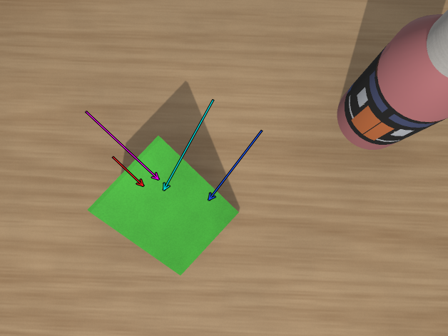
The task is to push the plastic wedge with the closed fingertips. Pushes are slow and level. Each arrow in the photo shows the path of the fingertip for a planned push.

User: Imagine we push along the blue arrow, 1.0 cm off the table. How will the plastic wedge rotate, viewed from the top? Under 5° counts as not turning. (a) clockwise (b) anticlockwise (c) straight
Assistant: a
